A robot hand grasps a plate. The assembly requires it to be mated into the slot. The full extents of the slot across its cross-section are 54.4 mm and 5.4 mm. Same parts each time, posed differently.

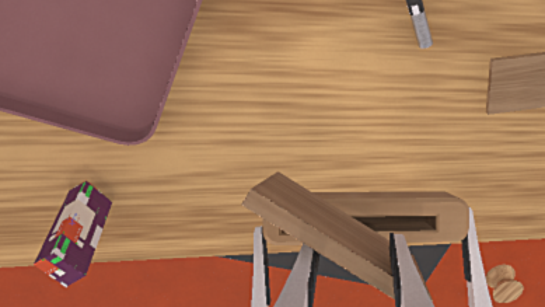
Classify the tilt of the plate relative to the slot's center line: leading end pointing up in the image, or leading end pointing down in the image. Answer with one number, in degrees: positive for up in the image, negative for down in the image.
0.3

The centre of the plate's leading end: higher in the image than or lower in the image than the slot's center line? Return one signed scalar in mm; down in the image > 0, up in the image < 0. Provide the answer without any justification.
-2.7
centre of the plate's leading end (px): (342, 219)
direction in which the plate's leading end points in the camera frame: [-0.03, -0.01, 1.00]

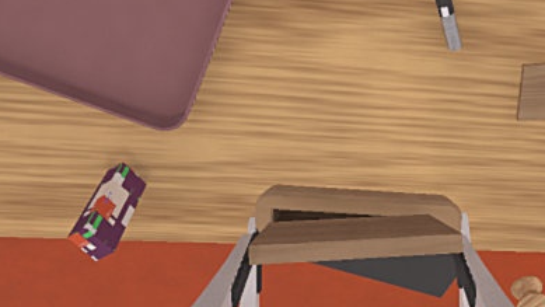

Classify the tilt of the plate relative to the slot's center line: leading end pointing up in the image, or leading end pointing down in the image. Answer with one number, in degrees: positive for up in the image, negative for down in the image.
-3.6

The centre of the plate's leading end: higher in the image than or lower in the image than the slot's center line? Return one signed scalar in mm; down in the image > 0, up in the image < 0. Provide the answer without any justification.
0.0
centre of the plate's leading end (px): (350, 225)
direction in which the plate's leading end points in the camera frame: [-0.08, 0.05, 1.00]

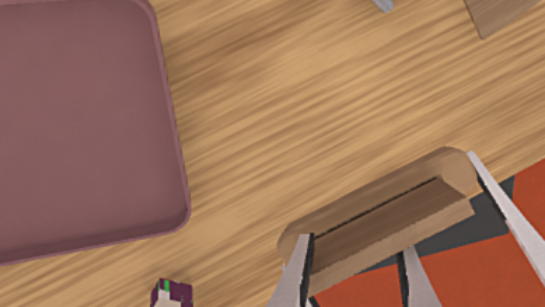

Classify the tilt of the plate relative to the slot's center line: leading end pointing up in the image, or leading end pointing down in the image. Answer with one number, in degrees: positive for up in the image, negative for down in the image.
0.0

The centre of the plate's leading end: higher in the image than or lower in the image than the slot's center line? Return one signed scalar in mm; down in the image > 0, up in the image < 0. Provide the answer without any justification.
0.1
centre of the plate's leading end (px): (370, 219)
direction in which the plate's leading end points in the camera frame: [-0.03, -0.01, 1.00]

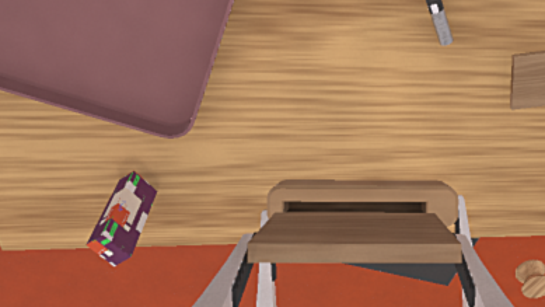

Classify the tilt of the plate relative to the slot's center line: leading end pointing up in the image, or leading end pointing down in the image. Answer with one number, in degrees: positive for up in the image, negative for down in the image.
0.0

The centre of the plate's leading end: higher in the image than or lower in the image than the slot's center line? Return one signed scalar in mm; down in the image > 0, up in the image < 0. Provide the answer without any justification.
0.0
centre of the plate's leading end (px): (355, 219)
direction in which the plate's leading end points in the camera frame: [-0.03, -0.01, 1.00]

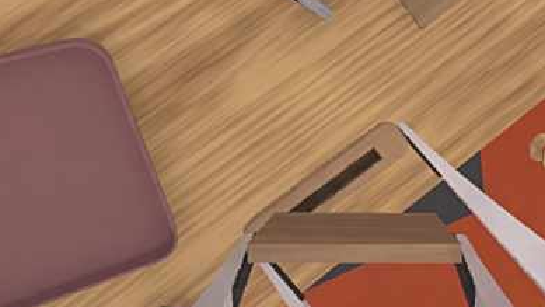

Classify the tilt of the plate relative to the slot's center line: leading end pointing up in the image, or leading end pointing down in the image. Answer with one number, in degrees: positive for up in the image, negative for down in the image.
1.7

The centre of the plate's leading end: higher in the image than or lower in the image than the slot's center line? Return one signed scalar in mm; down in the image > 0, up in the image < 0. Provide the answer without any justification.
5.5
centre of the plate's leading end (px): (355, 219)
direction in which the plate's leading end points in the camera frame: [-0.03, -0.01, 1.00]

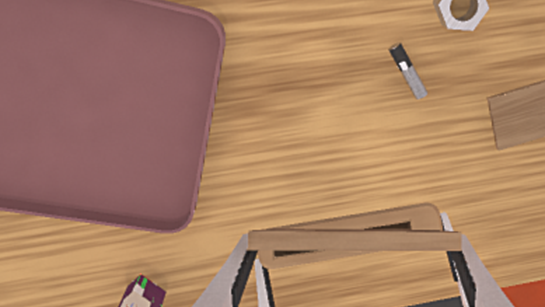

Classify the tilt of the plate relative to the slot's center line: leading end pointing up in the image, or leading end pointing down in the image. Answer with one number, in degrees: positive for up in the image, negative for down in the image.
-0.3

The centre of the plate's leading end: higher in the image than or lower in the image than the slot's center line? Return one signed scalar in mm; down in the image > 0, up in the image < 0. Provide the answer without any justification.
-2.0
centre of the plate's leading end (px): (353, 236)
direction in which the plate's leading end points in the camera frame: [-0.05, 0.17, 0.98]
